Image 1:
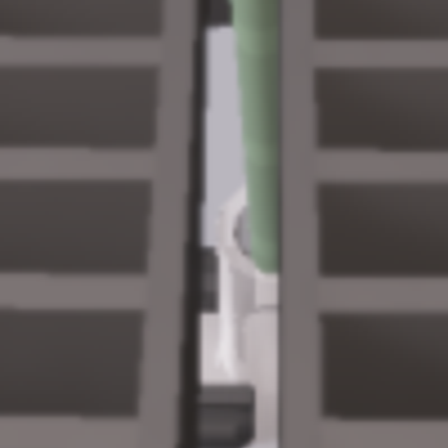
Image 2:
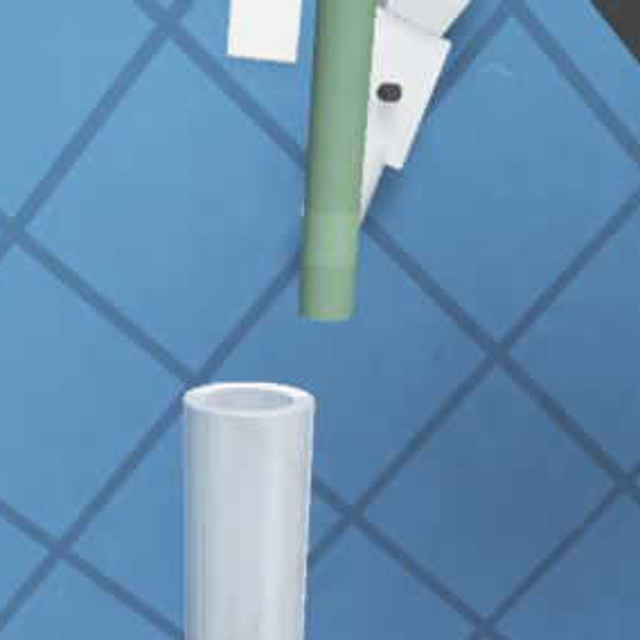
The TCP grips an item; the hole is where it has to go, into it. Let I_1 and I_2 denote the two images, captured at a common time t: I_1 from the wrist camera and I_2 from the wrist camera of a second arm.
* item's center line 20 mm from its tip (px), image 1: (268, 161)
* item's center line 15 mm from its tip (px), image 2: (339, 105)
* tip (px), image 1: (273, 255)
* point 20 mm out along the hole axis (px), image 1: (271, 134)
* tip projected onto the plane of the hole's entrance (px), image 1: (273, 284)
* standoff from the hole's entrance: 7 mm
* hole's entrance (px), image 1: (270, 229)
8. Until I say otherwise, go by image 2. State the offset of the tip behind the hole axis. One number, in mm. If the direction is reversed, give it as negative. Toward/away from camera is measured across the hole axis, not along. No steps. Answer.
0
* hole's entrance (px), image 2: (249, 398)
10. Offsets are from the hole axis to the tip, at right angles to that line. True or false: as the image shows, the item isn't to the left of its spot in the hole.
True
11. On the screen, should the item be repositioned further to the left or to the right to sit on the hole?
It should be repositioned further to the left.
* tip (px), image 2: (324, 314)
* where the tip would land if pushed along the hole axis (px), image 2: (320, 399)
